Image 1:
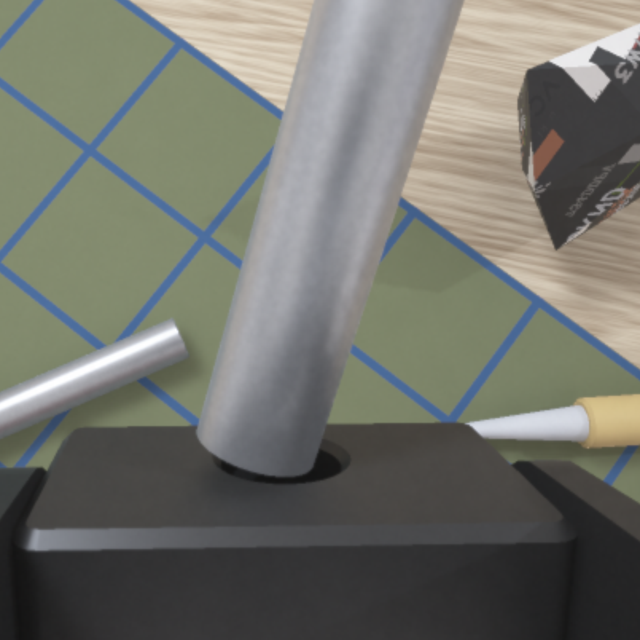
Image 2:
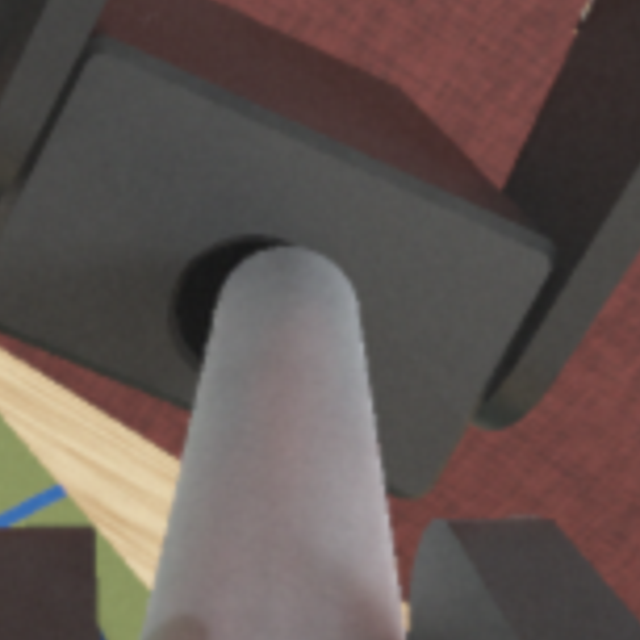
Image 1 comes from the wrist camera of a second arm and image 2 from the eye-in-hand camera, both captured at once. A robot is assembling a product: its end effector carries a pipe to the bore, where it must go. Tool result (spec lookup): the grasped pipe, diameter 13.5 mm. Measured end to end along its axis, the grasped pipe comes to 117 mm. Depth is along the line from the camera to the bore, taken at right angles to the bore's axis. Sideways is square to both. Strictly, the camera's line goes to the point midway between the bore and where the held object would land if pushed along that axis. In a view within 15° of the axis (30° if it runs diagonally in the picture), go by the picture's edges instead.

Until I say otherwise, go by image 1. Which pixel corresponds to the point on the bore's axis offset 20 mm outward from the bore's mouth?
(282,282)
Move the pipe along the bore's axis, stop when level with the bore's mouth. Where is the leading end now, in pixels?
(255,461)
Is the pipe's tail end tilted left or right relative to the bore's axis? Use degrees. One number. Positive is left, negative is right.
-15
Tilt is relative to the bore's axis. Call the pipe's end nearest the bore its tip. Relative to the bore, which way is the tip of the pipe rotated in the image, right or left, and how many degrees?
Left, 15 degrees
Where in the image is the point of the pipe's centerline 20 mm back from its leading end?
(306,274)
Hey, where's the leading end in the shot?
(255,445)
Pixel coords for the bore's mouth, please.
(281,456)
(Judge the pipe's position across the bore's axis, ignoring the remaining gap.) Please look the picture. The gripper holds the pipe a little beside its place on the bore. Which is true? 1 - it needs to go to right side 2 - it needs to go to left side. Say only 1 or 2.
1
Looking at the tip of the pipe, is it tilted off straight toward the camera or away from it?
Away
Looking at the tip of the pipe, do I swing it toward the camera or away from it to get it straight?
Toward
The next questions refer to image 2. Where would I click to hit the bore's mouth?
(248,311)
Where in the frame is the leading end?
(287,316)
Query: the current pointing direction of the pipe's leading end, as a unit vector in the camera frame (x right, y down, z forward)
[0.08, -0.12, 0.99]
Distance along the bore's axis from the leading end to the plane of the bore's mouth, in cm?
0.20 cm
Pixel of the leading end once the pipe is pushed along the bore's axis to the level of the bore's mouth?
(283,309)
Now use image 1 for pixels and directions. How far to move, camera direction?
1.9 mm away from the camera.
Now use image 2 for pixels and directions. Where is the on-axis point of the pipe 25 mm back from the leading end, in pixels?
(285,373)
